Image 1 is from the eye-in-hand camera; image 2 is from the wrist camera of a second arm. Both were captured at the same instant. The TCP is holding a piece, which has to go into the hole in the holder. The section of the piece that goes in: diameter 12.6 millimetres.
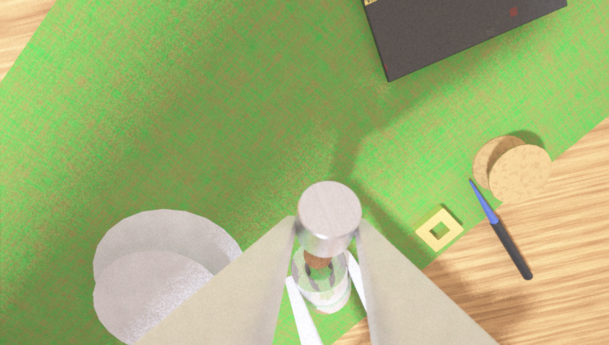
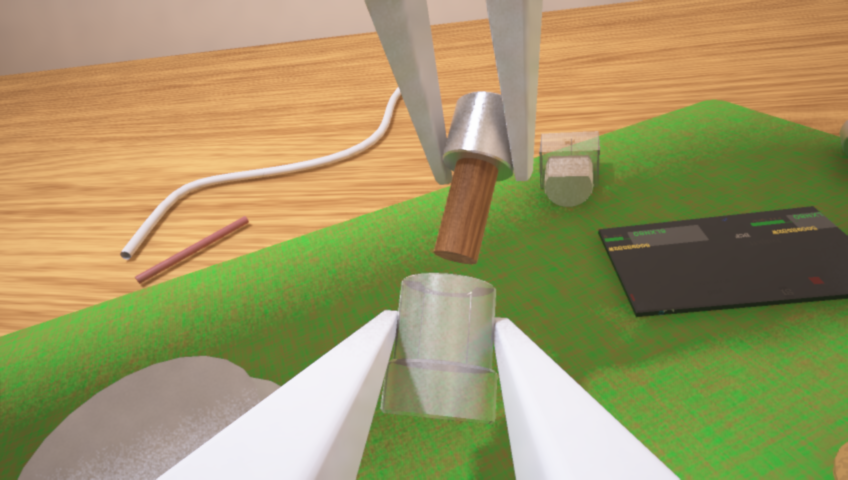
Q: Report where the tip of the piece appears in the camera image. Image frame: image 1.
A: [317, 254]
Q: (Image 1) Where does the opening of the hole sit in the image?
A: [318, 264]
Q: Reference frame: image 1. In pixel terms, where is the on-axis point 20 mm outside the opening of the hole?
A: [313, 248]
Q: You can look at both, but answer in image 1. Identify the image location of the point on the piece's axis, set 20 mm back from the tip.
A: [322, 237]
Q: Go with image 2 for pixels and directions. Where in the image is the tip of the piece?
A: [455, 257]
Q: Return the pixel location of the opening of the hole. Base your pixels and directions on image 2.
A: [448, 286]
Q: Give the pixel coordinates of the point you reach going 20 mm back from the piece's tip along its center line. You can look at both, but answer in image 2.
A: [471, 192]
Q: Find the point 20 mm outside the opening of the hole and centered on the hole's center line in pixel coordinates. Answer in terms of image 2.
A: [454, 218]
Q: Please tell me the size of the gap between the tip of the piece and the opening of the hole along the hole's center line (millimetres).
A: 8.7 mm
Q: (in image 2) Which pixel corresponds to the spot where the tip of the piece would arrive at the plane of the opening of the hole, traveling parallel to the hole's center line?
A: [452, 287]
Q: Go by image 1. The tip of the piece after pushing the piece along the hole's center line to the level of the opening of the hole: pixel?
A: [319, 261]
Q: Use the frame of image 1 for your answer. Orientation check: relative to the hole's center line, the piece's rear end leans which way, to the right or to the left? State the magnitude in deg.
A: Right, 9.5°
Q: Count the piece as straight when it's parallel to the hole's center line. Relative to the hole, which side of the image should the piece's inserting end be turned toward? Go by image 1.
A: Right
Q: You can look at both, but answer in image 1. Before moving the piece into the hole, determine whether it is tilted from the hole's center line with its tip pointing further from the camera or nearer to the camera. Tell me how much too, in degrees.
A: Further, 4.4°
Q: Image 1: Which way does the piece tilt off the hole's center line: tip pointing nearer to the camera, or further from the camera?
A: Further
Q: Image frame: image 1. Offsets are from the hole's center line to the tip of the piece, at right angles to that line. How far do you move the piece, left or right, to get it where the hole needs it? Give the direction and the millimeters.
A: 0.9 mm left
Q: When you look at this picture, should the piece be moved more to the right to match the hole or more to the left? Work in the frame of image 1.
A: left
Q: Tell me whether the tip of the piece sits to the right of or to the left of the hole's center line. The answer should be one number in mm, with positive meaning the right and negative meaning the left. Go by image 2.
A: 1.1
